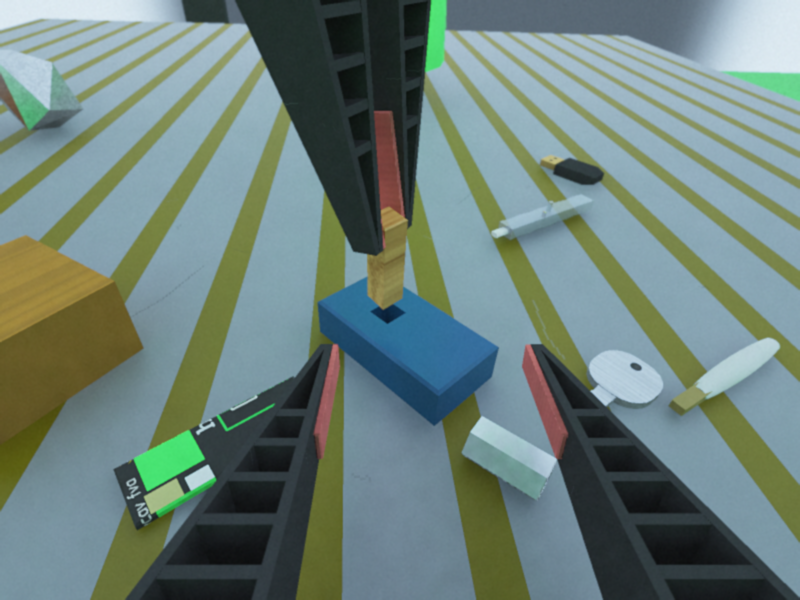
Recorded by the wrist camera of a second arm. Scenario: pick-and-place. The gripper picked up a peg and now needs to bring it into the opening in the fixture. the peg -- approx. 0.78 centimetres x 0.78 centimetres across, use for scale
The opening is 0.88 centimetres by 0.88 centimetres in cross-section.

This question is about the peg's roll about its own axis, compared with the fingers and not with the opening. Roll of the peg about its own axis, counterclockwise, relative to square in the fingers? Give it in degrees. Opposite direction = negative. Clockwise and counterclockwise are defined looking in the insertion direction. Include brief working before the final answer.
Across its tip, its midline runs from (375, 303) to (394, 292)
Square in the fingers, that would run from (378, 305) to (391, 290)
So it's rolled about 20° clockwise
Answer: -20

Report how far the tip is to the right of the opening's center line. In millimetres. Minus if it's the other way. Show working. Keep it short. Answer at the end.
Tip at (384, 297), opening at (388, 312)
Gap along the axis ≈ 12.4 mm
Pushed straight in, it lands at (384, 326)
Its miss has a component of 3.3 px left
Scale that way ≈ 2.96 px/mm
Offset = 3.3 / 2.96 = 1.1 mm
Answer: -1.1

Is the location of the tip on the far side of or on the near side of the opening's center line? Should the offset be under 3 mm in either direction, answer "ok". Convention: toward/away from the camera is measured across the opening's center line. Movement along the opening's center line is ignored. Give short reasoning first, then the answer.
Tip at (384, 297), opening at (388, 312)
Gap along the axis ≈ 12.4 mm
Pushed straight in, it lands at (384, 326)
Its miss has a component of 14.9 px to the near side
Scale that way ≈ 1.95 px/mm
Offset = 14.9 / 1.95 = 7.6 mm
Answer: near side

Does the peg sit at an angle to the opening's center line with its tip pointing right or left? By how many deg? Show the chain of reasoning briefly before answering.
Tip at (384, 297)
30 mm back along its center line: (387, 220)
If it were straight, that would be at (386, 211)
The difference has a component of 0.4 px right
At about 3.7 px/mm, that's 0.4 / 3.7 = 0.1 mm
Its back end leans asin(0.1 / 30) = 0° that way
Answer: 0°

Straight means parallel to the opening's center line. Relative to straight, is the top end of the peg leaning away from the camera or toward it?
It leans 8 degrees toward the camera.

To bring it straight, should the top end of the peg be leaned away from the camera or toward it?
Lean it 8 degrees away from the camera.

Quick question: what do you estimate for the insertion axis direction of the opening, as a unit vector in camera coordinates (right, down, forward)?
[-0.04, 0.78, 0.62]

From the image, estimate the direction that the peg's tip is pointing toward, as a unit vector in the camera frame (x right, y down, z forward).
[-0.04, 0.69, 0.73]
